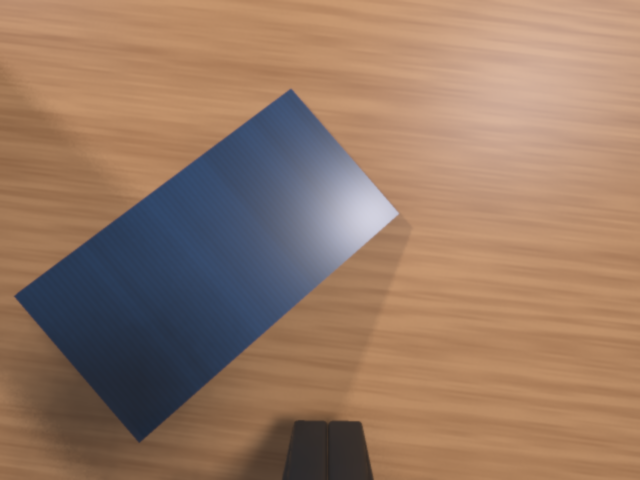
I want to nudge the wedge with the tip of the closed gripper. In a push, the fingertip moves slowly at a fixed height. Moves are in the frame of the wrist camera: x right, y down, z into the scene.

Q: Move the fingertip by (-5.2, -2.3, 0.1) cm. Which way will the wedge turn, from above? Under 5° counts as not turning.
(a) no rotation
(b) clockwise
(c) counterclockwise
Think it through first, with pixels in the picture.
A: The push goes from (327, 444) to (164, 369).
In the picture, it goes mostly left.
The center of mass is at (194, 278). Projected to the push's height, it's at (188, 279).
The push's line passes below the center of mass.
Pushing left, below the center of mass, turns it clockwise.
Answer: b
